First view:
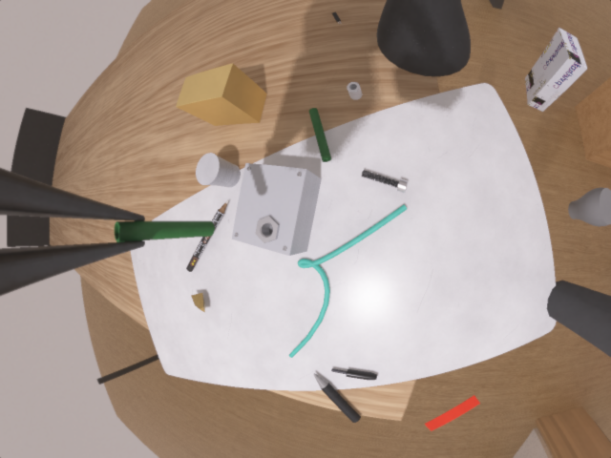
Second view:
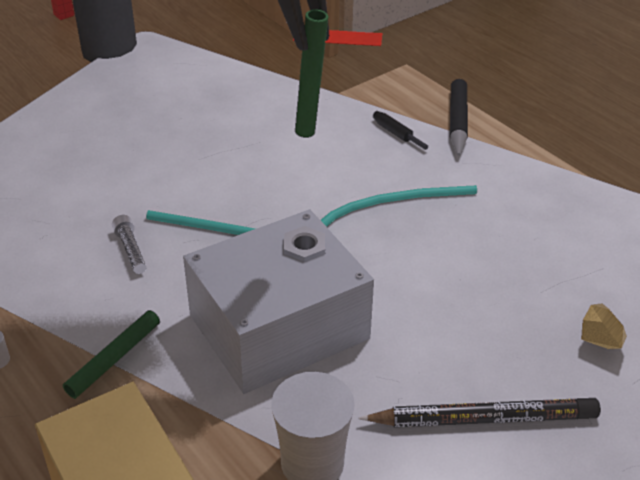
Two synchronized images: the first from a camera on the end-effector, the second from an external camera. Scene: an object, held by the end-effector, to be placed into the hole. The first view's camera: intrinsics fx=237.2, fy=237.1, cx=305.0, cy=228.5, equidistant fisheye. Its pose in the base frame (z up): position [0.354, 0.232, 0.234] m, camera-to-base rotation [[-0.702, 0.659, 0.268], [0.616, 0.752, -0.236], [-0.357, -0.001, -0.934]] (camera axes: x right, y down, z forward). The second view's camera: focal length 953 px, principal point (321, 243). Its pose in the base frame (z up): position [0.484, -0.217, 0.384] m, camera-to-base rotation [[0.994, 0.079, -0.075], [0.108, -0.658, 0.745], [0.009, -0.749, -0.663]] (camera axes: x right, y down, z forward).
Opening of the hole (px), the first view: (266, 229)
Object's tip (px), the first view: (209, 228)
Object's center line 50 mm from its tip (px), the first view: (140, 230)
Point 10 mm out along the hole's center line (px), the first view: (260, 229)
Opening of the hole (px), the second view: (304, 241)
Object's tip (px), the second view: (304, 131)
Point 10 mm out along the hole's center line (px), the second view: (304, 226)
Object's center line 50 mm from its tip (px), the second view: (314, 42)
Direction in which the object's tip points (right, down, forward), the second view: [-0.09, 0.71, 0.70]
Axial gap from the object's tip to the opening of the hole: 72 mm
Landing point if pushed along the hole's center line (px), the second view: (305, 243)
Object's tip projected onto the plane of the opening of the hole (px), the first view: (264, 228)
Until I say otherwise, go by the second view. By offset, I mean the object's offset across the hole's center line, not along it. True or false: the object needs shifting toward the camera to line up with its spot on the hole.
False
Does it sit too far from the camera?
No.
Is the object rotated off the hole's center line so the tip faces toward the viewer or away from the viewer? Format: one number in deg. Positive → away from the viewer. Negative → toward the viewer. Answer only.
+3
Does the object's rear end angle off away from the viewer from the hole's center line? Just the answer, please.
No
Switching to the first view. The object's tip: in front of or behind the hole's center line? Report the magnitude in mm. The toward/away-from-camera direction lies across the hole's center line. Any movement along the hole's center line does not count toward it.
Behind, 1 mm
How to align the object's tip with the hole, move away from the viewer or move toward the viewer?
Toward
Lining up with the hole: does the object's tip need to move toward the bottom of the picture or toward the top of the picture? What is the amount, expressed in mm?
Down, 1 mm
